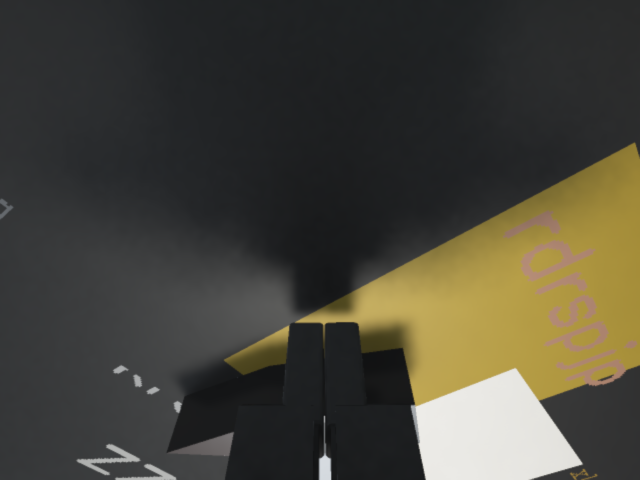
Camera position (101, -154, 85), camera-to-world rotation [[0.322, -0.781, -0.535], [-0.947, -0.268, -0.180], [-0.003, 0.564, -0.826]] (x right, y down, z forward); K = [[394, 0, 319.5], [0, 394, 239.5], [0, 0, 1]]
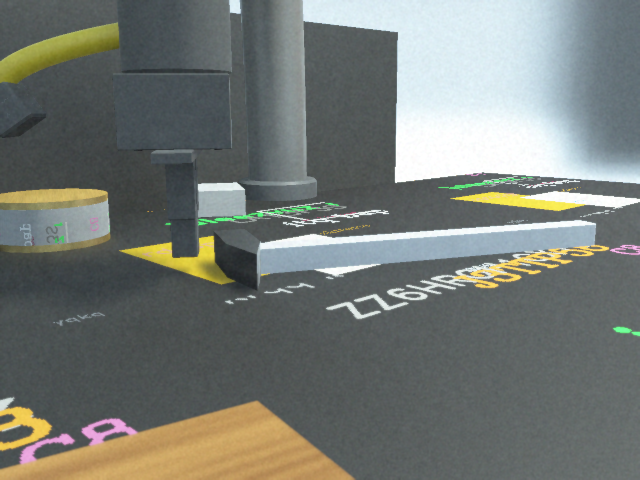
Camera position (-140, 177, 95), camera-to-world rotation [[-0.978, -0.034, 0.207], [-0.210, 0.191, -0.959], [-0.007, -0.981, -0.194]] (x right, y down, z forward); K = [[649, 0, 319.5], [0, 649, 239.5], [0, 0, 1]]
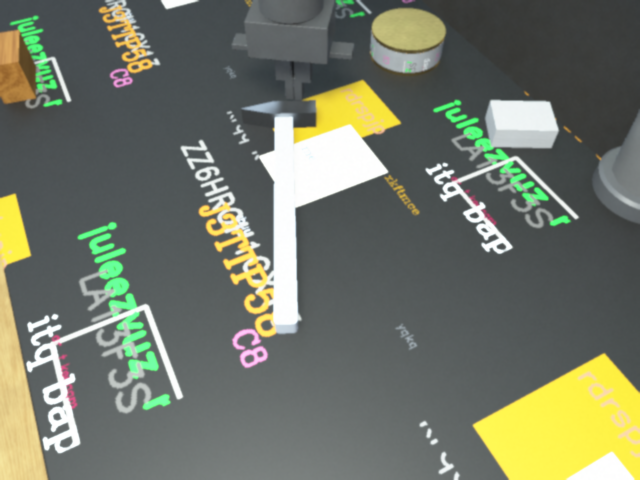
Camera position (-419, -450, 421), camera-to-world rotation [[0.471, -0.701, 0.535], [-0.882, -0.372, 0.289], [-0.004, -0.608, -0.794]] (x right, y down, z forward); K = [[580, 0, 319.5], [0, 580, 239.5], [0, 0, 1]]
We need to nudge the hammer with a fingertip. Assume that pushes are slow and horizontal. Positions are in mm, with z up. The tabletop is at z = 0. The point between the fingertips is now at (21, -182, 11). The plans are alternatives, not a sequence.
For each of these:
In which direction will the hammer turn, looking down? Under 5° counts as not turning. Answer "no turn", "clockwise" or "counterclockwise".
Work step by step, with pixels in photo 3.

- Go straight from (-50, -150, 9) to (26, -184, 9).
Center of mass: (286, 129)
Path: (235, 126) to (299, 95)
Looking along the push, its line passes 38 mm left of the center of mass.
Pushing on the left turns it clockwise.
Answer: clockwise

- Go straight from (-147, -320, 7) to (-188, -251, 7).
Center of mass: (286, 129)
Path: (337, 254) to (245, 257)
Looking along the push, its line passes 161 mm left of the center of mass.
Pushing on the left turns it clockwise.
Answer: clockwise

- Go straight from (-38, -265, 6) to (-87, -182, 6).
Center of mass: (286, 129)
Path: (338, 156) to (241, 160)
Looking along the push, its line passes 40 mm left of the center of mass.
Pushing on the left turns it clockwise.
Answer: clockwise

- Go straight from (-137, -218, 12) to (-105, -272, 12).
Center of mass: (286, 129)
Path: (245, 201) to (311, 199)
Looking along the push, its line passes 101 mm right of the center of mass.
Pushing on the right turns it counterclockwise.
Answer: counterclockwise

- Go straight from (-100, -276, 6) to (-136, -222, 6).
Center of mass: (286, 129)
Path: (318, 201) to (249, 207)
Looking along the push, its line passes 100 mm left of the center of mass.
Pushing on the left turns it clockwise.
Answer: clockwise

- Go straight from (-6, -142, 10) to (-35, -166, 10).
Center of mass: (286, 129)
Path: (251, 99) to (256, 121)
Looking along the push, its line passes 29 mm right of the center of mass.
Pushing on the right turns it counterclockwise.
Answer: counterclockwise
